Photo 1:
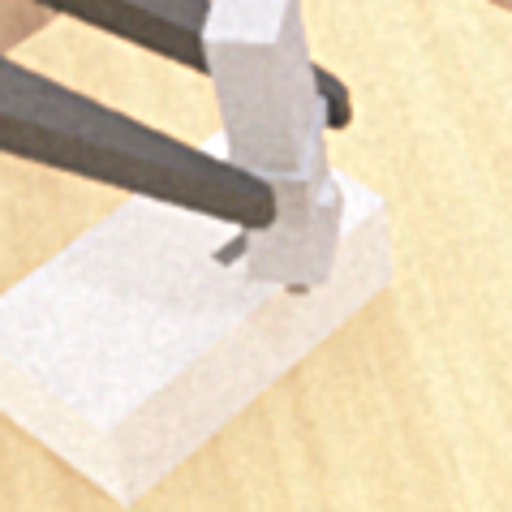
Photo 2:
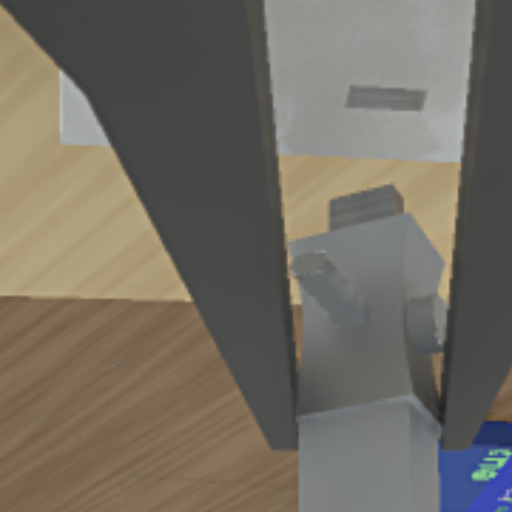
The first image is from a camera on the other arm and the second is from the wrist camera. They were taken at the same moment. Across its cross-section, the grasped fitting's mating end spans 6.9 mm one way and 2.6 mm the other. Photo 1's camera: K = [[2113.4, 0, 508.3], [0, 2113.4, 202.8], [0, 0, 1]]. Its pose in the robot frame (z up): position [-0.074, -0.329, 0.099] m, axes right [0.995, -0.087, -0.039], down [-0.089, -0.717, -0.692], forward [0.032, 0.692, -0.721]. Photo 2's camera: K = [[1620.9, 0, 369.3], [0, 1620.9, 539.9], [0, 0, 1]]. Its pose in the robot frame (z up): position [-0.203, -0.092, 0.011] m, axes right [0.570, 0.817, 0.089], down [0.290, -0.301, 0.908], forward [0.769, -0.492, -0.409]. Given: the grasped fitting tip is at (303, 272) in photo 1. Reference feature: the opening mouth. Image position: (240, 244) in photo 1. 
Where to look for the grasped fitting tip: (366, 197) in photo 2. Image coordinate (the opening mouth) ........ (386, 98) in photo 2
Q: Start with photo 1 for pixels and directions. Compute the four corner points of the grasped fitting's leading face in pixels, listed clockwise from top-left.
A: (298, 248), (319, 249), (309, 296), (287, 295)
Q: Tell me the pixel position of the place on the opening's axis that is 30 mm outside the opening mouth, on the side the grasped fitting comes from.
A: (205, 61)
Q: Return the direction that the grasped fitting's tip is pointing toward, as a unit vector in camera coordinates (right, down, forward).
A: [0.05, 0.63, 0.78]
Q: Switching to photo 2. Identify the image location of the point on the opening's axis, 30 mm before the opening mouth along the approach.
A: (418, 379)
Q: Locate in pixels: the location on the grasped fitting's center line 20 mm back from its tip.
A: (368, 378)
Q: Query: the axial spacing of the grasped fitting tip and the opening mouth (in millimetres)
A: 2.8
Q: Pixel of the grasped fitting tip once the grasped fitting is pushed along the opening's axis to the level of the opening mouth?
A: (364, 174)
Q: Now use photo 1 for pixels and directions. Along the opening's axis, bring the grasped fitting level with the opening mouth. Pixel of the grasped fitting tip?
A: (306, 288)
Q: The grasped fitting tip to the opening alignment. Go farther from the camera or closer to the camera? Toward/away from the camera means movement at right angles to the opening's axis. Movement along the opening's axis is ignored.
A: Farther
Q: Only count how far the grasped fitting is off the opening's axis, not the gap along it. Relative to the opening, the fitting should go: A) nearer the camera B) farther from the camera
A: B
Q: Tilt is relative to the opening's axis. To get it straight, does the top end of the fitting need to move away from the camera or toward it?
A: Away
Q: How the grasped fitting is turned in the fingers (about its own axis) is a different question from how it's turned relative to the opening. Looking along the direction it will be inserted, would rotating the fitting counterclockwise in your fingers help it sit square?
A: No
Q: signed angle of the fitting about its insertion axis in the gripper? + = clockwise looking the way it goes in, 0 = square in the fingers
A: -23°
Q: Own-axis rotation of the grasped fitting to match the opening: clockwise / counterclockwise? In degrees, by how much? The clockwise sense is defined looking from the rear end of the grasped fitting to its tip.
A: 34 deg clockwise
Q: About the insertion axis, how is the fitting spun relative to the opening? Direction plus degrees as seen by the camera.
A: CCW 34°
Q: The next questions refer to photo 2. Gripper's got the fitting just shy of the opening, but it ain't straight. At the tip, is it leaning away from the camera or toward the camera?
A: Toward
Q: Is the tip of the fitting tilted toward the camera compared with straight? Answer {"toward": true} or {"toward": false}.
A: {"toward": true}
